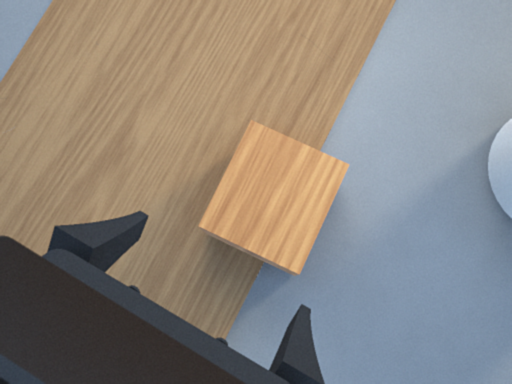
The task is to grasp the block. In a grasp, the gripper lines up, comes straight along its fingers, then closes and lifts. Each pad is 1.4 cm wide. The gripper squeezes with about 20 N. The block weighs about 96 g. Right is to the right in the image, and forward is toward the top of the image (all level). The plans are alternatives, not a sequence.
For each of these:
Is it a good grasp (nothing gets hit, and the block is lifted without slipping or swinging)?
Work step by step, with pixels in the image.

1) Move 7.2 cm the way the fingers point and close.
Open fingertips: (206, 176) and (323, 241)
Their height above the table: 3.0 cm
Way in: clear.
The fingers overlap it by 1.9 cm from their tips.
Width at the pads: 5.9 cm
Once gripped, the pads press on it head-on.
Weight: about 96 g
Center of mass: (273, 201)
The pads can hold that.
Answer: Yes

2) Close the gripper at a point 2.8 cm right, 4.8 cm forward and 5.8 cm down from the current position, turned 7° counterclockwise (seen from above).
Open fingertips: (216, 161) and (340, 212)
Their height above the table: 3.1 cm
Way in: clear.
The fingers overlap it by 1.8 cm from their tips.
Width at the pads: 5.9 cm
Once gripped, the pads press on it head-on.
Weight: about 96 g
Center of mass: (273, 201)
The pads can hold that.
Answer: Yes

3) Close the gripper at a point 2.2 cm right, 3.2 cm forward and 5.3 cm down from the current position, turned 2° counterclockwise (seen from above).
Open fingertips: (208, 182) and (329, 245)
Their height above the table: 3.5 cm
Way in: clear.
The fingers overlap it by 1.3 cm from their tips.
Width at the pads: 5.9 cm
Once gripped, the pads press on it head-on.
Weight: about 96 g
Center of mass: (273, 201)
The pads can hold that.
Answer: Yes

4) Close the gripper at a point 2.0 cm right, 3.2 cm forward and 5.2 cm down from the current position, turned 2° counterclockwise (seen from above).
Open fingertips: (203, 182) and (325, 246)
Their height above the table: 3.7 cm
Way in: clear.
The fingers overlap it by 1.0 cm from their tips.
Width at the pads: 5.9 cm
Once gripped, the pads press on it head-on.
Weight: about 96 g
Center of mass: (273, 201)
The pads can hold that.
Answer: Yes

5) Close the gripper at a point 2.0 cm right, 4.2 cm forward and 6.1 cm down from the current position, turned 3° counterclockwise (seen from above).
Open fingertips: (204, 169) and (323, 227)
Their height above the table: 2.8 cm
Way in: clear.
The fingers overlap it by 2.2 cm from their tips.
Width at the pads: 5.9 cm
Once gripped, the pads press on it head-on.
Weight: about 96 g
Center of mass: (273, 201)
The pads can hold that.
Answer: Yes

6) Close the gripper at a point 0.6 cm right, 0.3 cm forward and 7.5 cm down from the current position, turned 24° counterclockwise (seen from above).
Open fingertips: (175, 262) and (304, 275)
Their height above the table: 1.4 cm
Way in: clear.
The fingers overlap it by 1.0 cm from their tips.
They meet a corner or a slope.
That's too steep for friction to hold.
Answer: No
